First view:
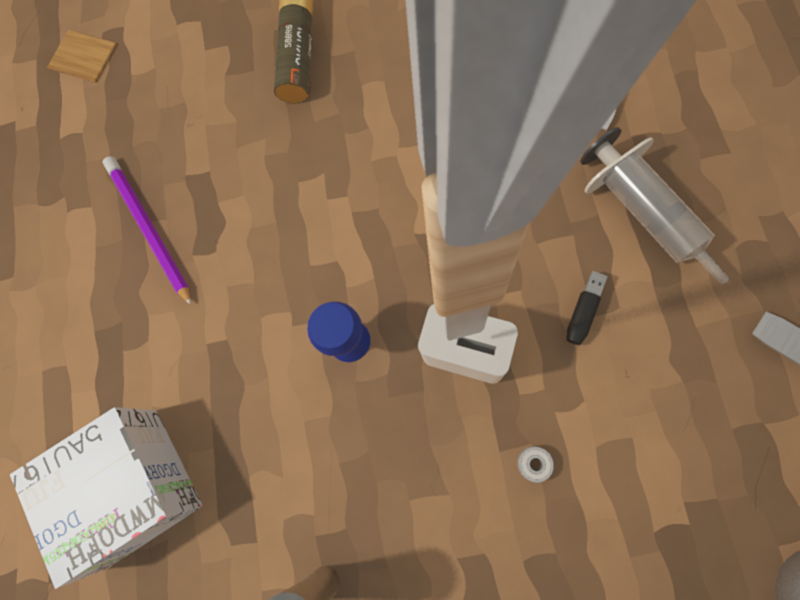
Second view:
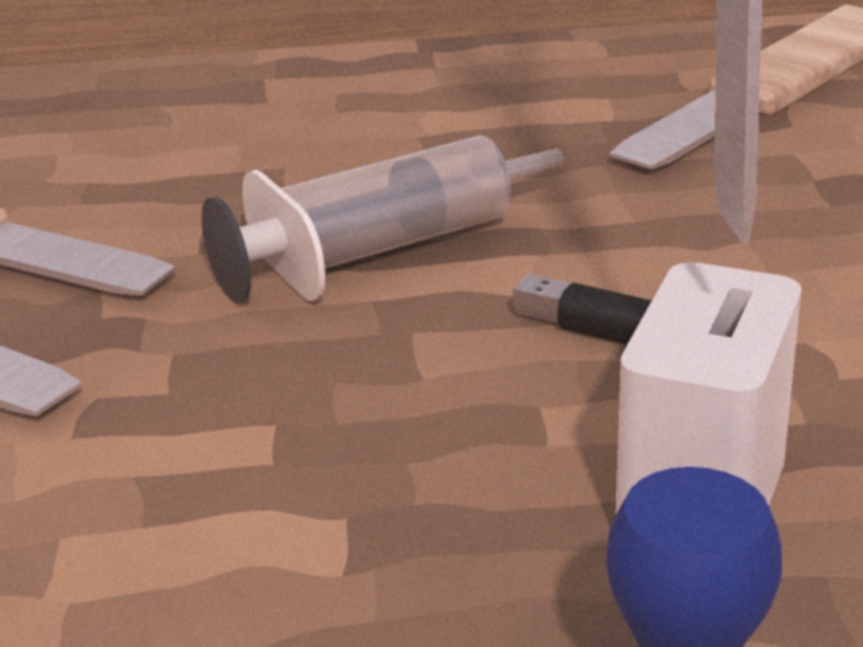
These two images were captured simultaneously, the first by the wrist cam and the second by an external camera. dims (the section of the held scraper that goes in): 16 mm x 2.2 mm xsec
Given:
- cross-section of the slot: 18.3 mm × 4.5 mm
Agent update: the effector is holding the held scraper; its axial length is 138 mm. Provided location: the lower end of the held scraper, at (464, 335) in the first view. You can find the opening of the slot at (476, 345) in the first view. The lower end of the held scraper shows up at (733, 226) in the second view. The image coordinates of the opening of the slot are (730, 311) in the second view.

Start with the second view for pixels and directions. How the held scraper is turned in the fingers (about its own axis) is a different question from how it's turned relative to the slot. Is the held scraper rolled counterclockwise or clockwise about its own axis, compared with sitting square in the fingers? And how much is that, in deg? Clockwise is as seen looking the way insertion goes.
0°
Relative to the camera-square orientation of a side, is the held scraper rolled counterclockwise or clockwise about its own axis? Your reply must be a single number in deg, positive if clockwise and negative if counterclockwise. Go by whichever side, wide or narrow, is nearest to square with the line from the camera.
-19
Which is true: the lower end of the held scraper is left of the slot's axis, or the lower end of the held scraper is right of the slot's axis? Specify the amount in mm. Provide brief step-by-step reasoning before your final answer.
Lower end at (733, 226), slot at (730, 311)
Gap along the axis ≈ 20.9 mm
Pushed straight in, it lands at (726, 327)
Its miss has a component of 3.6 px left
Scale that way ≈ 5.45 px/mm
Offset = 3.6 / 5.45 = 0.7 mm
Answer: left, 0.7 mm
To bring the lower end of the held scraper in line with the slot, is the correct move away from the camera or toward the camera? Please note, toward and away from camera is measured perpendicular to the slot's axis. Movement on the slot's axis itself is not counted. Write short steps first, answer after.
Lower end at (733, 226), slot at (730, 311)
Gap along the axis ≈ 20.9 mm
Pushed straight in, it lands at (726, 327)
Its miss has a component of 15.8 px toward the camera
Scale that way ≈ 2.72 px/mm
Offset = 15.8 / 2.72 = 5.8 mm
Answer: away
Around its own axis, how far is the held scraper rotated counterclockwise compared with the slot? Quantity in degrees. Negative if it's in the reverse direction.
31
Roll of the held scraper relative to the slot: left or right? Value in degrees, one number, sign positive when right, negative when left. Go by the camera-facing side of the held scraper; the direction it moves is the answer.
31
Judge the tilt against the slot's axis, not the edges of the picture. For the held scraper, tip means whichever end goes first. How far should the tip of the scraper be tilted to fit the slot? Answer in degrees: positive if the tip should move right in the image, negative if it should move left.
-2°
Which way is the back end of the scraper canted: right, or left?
It's canted left.
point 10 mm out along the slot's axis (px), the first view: (477, 342)
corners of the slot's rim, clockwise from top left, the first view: (458, 335), (496, 346), (494, 355), (456, 345)
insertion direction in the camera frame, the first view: [0.10, 0.24, 0.97]
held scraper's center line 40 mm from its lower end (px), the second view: (738, 11)
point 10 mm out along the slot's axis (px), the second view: (734, 265)
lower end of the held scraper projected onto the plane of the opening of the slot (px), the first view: (463, 343)
